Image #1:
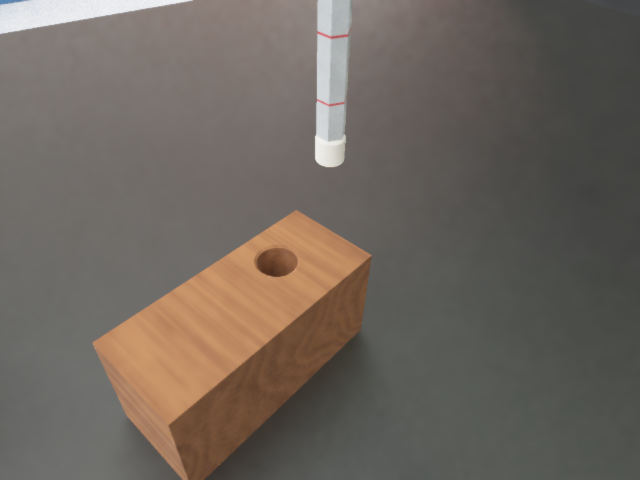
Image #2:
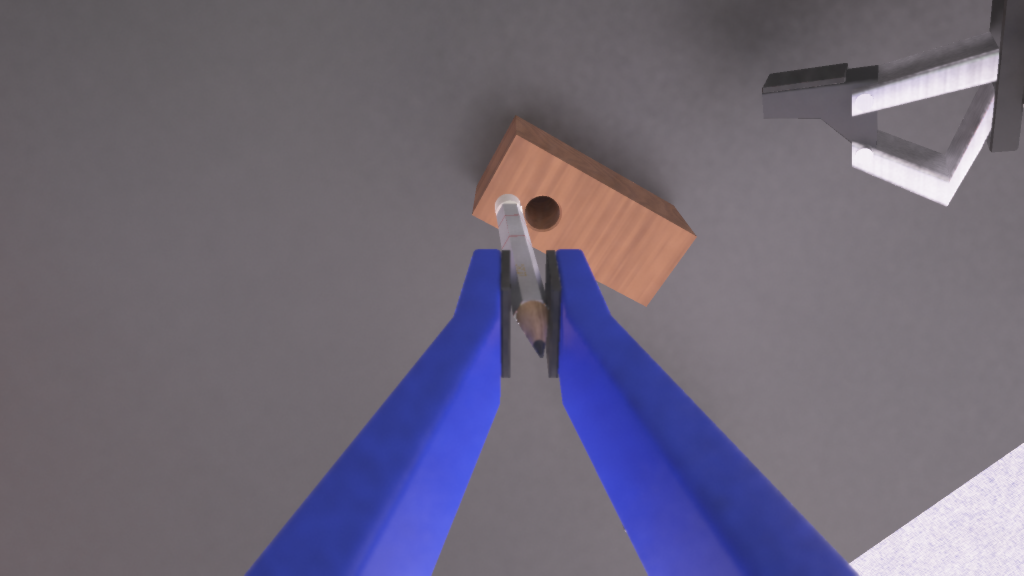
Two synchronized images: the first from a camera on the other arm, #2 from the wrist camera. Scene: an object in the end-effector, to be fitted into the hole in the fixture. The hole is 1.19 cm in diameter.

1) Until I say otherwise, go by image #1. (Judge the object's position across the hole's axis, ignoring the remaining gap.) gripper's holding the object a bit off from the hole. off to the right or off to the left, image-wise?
to the right
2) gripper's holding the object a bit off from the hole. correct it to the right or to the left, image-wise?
to the left
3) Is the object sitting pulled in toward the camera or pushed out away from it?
Pushed out away from the camera, 8.5 mm.
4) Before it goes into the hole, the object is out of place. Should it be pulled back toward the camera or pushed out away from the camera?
Pulled back
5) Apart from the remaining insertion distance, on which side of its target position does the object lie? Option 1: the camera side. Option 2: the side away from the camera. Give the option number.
2
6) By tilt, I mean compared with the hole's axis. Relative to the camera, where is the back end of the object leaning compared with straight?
Toward the camera
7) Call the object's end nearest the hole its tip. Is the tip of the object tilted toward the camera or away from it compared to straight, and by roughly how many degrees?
Away from the camera, 4°
